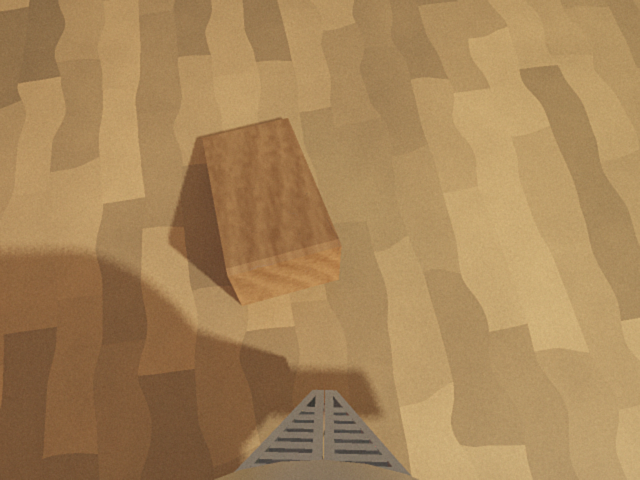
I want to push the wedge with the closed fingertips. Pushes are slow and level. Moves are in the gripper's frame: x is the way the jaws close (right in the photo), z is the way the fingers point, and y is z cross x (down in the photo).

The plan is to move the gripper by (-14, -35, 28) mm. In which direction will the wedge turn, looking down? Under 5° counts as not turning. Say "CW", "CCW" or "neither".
neither

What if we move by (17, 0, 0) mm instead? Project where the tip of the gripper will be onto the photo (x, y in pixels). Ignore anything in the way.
(396, 402)

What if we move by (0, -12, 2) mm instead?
(325, 348)
